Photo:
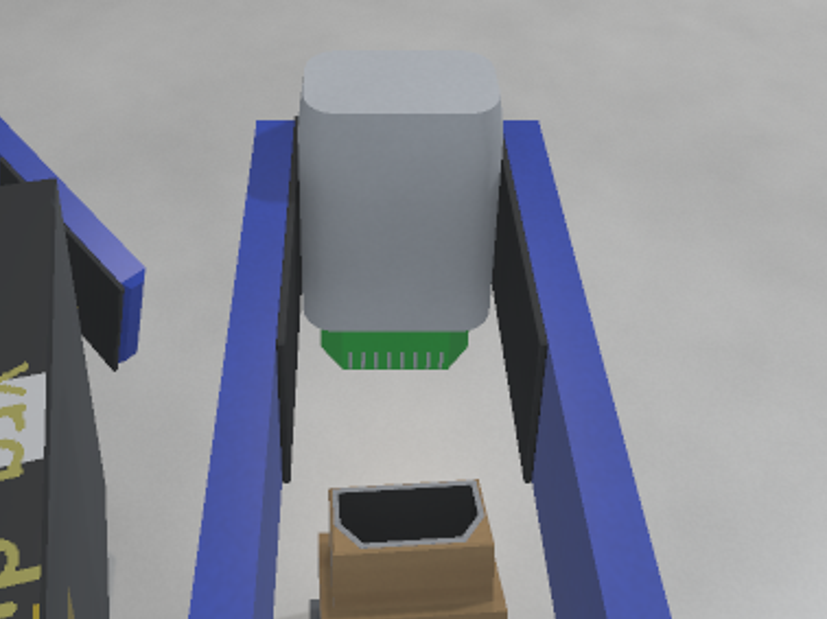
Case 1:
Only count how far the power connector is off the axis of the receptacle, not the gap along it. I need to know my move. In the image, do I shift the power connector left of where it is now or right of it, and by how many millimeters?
Right of it, 2.4 mm
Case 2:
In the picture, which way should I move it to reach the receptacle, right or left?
right
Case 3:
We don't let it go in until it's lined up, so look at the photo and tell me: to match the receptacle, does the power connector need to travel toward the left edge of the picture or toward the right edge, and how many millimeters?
Toward the right edge, 2.4 mm
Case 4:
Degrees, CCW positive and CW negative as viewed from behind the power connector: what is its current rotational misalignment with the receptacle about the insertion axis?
-4°
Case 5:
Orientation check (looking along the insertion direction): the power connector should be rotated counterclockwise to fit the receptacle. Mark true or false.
True
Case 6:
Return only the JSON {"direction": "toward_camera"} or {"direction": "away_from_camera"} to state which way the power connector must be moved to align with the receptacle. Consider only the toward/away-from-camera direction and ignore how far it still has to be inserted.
{"direction": "away_from_camera"}
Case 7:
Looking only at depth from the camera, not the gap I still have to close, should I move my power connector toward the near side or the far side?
Toward the far side.
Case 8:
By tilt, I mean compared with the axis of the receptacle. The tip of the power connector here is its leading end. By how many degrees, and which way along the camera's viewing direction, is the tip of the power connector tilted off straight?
12° away from the camera
